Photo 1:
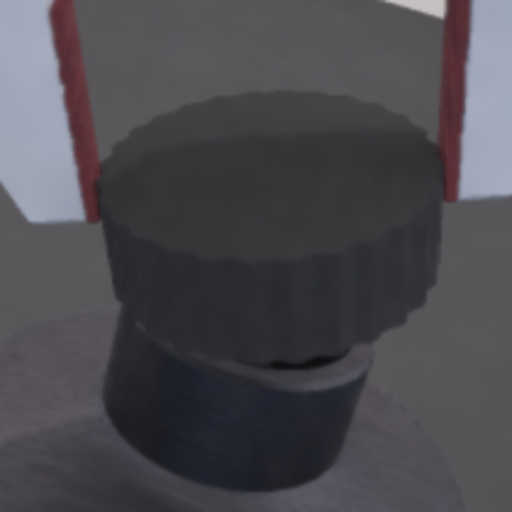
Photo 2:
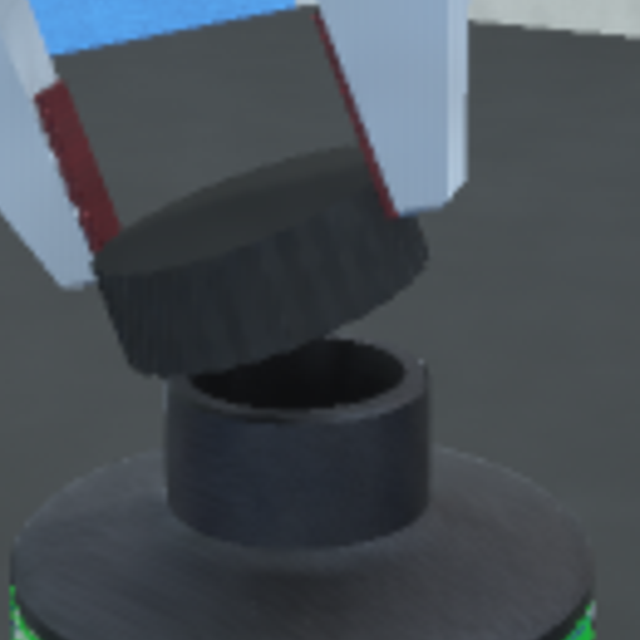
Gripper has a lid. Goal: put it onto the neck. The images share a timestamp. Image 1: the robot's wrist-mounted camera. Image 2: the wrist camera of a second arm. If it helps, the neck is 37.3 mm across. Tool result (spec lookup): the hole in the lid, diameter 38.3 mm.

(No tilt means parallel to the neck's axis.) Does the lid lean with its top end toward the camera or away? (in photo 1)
toward
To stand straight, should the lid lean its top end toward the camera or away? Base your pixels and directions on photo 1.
away
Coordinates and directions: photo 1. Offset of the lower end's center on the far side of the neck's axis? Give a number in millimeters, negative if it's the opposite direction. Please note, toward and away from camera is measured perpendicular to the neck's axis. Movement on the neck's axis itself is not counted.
-5.3
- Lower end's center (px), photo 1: (274, 258)
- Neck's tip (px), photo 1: (253, 308)
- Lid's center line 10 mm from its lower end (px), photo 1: (270, 194)
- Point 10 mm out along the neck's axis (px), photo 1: (270, 248)
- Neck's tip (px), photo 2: (295, 370)
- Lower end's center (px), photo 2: (277, 304)
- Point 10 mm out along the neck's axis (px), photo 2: (294, 302)
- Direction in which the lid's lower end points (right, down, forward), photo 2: [0.35, 0.93, 0.13]
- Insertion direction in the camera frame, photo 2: [0.03, 0.99, 0.17]
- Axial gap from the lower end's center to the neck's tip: 11.2 mm
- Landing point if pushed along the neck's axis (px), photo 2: (279, 383)
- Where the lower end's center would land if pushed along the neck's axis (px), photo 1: (254, 328)
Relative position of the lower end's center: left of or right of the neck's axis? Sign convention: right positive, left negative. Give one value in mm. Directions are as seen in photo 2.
-2.3
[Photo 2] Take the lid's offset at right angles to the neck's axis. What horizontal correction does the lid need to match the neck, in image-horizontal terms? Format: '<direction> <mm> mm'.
right 2.3 mm
